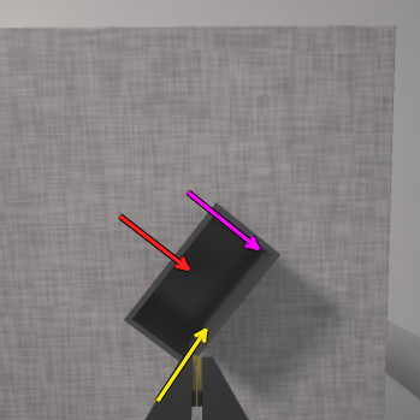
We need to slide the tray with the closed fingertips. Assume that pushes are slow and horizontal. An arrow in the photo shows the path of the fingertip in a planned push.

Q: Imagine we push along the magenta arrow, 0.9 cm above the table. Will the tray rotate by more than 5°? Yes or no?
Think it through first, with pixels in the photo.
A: The push goes from [189, 193] to [257, 247].
In the photo, it goes mostly right.
The center of mass is at [201, 279].
The push's line passes above the center of mass.
Pushing right, above the center of mass, turns it clockwise.
Answer: Yes
